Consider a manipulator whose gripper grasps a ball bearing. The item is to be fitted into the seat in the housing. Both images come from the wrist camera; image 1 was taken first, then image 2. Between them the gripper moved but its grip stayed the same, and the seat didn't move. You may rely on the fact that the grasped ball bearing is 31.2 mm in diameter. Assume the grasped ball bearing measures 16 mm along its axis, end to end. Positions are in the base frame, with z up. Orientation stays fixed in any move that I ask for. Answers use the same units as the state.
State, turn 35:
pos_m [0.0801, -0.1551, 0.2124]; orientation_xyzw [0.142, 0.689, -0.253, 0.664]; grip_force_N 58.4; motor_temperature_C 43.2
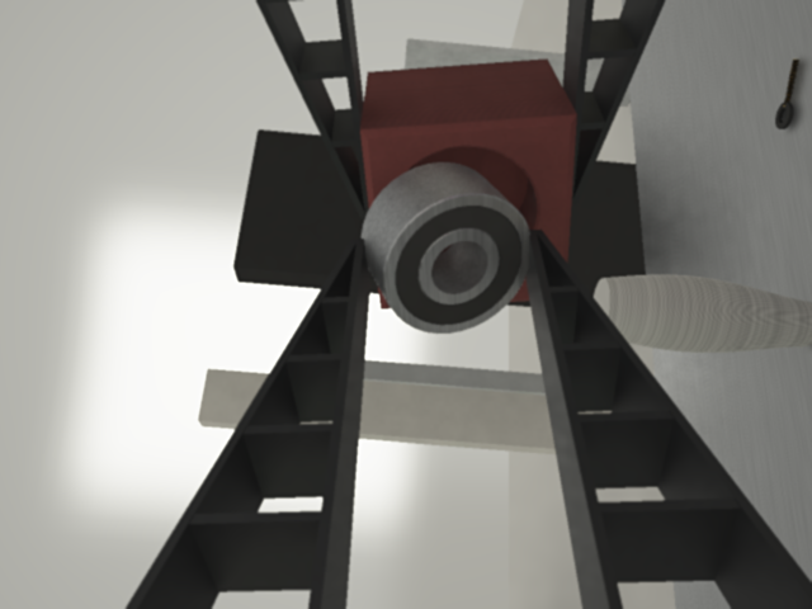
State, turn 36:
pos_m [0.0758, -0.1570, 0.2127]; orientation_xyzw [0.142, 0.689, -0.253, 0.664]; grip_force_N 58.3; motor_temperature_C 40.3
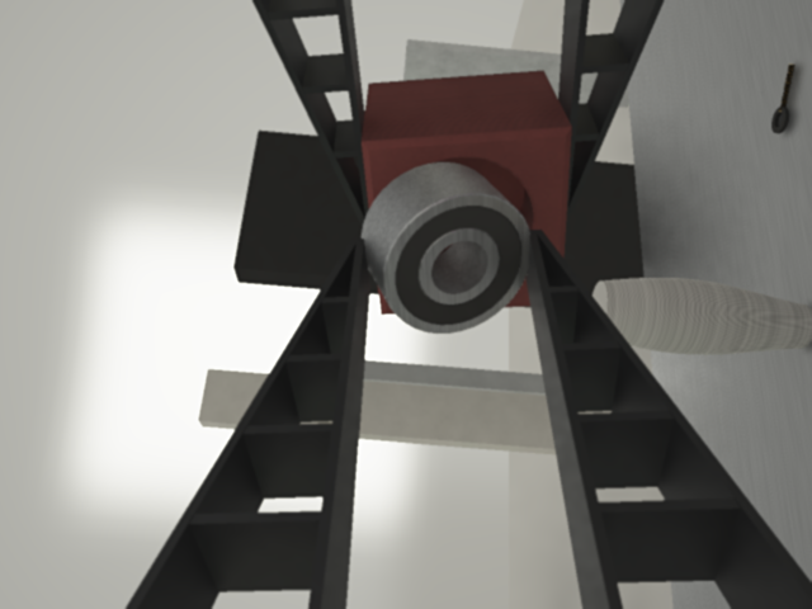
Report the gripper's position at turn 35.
[0.0801, -0.1551, 0.2124]

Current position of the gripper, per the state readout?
[0.0758, -0.1570, 0.2127]
